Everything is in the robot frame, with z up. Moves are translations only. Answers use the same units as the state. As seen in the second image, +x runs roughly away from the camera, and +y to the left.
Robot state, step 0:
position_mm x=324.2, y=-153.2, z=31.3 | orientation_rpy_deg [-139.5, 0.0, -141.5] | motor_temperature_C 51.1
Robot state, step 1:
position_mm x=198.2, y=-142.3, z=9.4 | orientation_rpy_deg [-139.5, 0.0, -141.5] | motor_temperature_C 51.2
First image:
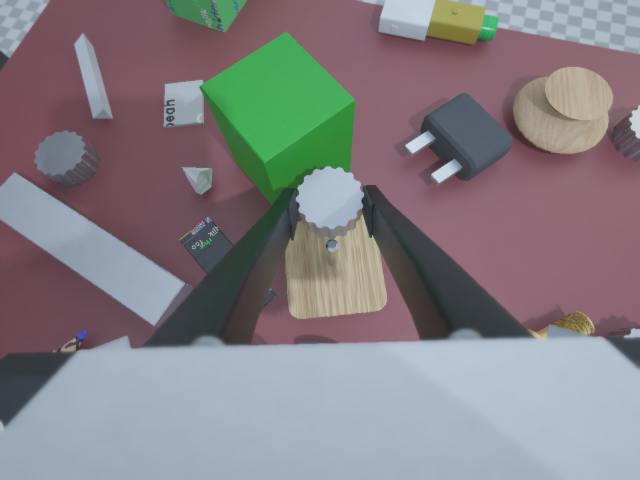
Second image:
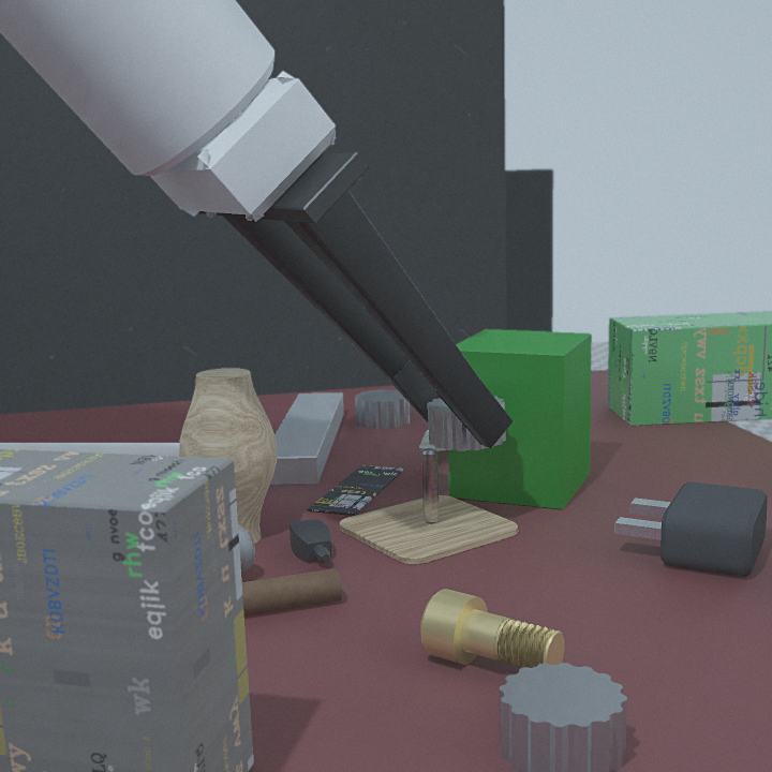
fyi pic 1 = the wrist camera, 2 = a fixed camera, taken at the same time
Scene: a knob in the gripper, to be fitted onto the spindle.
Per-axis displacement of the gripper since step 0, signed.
x=-126.0, y=10.9, z=-21.9

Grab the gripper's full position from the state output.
x=198.2, y=-142.3, z=9.4

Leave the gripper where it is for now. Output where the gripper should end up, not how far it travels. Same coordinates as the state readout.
x=198.2, y=-142.3, z=9.4
